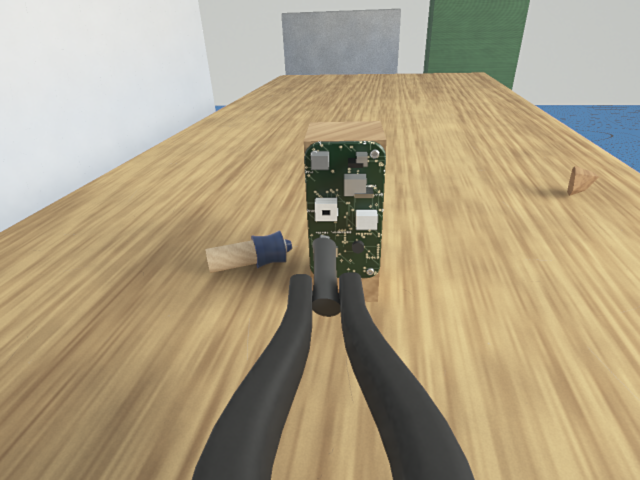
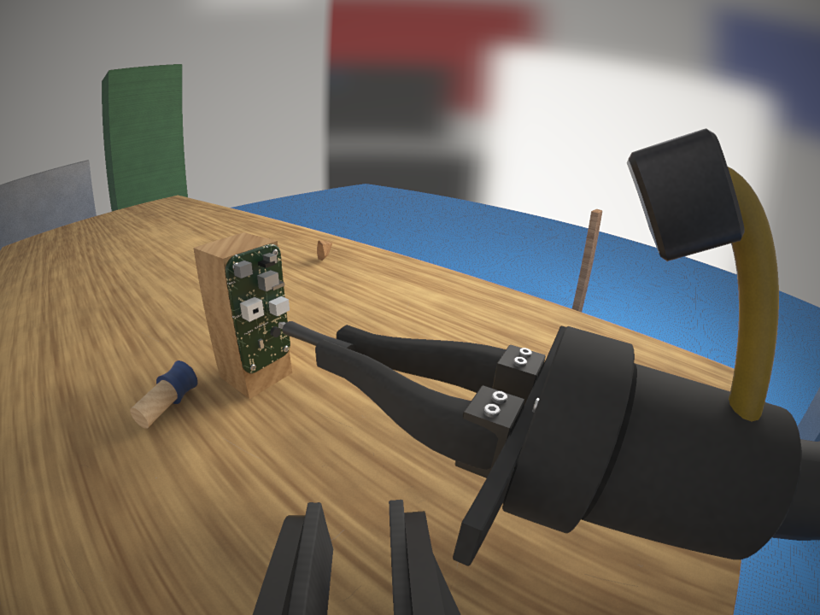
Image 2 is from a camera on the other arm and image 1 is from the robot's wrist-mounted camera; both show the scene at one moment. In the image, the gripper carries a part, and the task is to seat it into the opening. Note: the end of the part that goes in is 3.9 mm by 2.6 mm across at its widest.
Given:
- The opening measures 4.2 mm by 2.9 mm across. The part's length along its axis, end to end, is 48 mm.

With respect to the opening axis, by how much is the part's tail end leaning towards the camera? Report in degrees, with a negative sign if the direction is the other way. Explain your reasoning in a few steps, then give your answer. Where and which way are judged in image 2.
If it were straight, the part would be seen about 44° from end-on
It's seen about 47° from end-on
Its tail end leans 47 - 44 = 3° away from the camera, so its tip points towards the camera
So: -3
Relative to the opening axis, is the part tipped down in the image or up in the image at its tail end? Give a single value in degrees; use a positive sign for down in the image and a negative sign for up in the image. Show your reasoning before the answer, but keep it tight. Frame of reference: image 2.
Tip at (280, 324)
20 mm back along its center line: (307, 335)
If it were straight, that would be at (305, 336)
The difference has a component of 1.7 px up in the image
At about 1.98 px/mm, that's 1.7 / 1.98 = 0.9 mm
Its tail end leans asin(0.9 / 20) = 3° that way, so its tip points down in the image
So: -3
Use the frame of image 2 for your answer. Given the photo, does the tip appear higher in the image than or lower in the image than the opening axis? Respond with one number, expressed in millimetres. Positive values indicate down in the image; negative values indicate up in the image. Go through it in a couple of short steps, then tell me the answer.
Tip at (280, 324), opening at (255, 310)
Gap along the axis ≈ 23.0 mm
Pushed straight in, it lands at (256, 312)
Its miss has a component of 1.4 px down in the image
Scale that way ≈ 1.74 px/mm
Offset = 1.4 / 1.74 = 0.8 mm
So: 0.8
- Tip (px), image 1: (324, 237)
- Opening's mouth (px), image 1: (326, 212)
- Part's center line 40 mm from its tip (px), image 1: (325, 293)
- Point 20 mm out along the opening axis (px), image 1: (324, 232)
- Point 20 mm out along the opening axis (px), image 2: (277, 321)
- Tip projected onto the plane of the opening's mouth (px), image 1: (326, 214)
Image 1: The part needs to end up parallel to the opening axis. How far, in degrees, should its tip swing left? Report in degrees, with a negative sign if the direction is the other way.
-4
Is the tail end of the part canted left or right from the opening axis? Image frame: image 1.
Right
